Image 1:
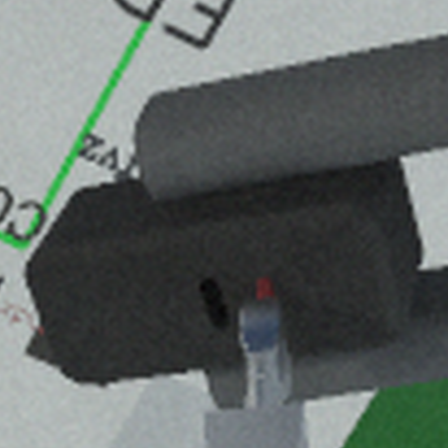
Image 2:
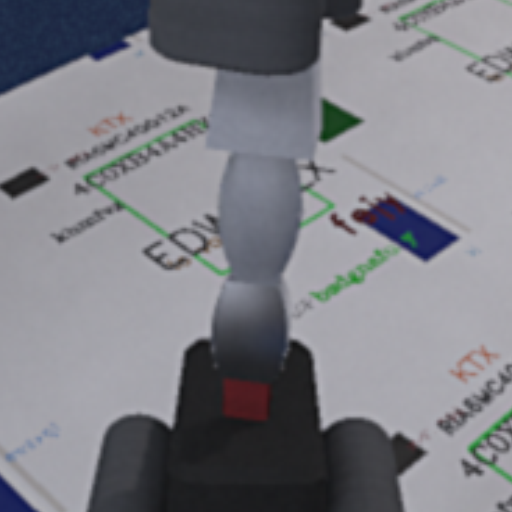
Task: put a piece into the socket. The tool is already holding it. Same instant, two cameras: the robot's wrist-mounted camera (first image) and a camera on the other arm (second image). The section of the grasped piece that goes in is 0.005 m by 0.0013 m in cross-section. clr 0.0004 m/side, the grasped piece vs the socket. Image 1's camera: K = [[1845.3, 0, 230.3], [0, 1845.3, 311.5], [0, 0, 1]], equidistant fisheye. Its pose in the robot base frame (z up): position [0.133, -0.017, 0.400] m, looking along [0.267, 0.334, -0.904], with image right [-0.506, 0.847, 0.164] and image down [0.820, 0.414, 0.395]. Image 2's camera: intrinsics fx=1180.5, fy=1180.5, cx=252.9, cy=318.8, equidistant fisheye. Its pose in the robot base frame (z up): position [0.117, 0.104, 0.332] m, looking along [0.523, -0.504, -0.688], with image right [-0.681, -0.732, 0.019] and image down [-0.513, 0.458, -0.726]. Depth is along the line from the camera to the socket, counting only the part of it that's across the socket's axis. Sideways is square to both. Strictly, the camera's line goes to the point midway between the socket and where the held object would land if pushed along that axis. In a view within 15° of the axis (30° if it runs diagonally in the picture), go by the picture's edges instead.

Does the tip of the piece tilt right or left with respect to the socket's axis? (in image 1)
left

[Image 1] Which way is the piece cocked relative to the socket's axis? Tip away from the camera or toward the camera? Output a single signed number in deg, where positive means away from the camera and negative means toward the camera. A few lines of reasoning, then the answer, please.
If it were straight, the piece would be seen about 32° from end-on
It's seen about 24° from end-on
Its rear end leans 32 - 24 = 8° toward the camera, so its tip points away from the camera
So: 8

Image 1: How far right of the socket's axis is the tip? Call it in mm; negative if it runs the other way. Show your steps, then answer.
Tip at (267,299), socket at (214,303)
Gap along the axis ≈ 0.4 mm
Pushed straight in, it lands at (268,297)
Its miss has a component of 46.5 px right
Scale that way ≈ 10.18 px/mm
Offset = 46.5 / 10.18 = 4.6 mm
So: 4.6

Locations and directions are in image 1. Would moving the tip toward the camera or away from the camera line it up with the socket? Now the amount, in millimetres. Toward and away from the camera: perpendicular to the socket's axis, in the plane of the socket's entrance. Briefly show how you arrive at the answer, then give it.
Image 1: tip at (267,299), socket at (214,303)
Image 2: tip at (245,414), socket at (247,397)
Let g be the gap along the axis, d the offset away from image 1's camera, and s the offset to the right in image 1
s ≈ 4.6 mm
In image 1 it looks -2.5 mm out along the axis: 0.54 g + 0.84 d - 0.02 s = -2.5
In image 2 it looks -1.9 mm out along the axis: 0.91 g + 0.24 d - 0.33 s = -1.9
Solving: g = 0.4 mm, d = -3.1 mm
So: away, 3.1 mm
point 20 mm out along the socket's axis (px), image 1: (164,412)
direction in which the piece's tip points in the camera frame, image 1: [0.03, -0.41, 0.91]
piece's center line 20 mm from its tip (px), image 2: (257,251)
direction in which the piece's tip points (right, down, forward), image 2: [-0.06, 0.84, 0.53]
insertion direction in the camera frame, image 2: [-0.02, 0.94, 0.35]
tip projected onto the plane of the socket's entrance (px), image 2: (245,418)

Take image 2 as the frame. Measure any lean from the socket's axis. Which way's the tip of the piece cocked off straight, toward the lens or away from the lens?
Away
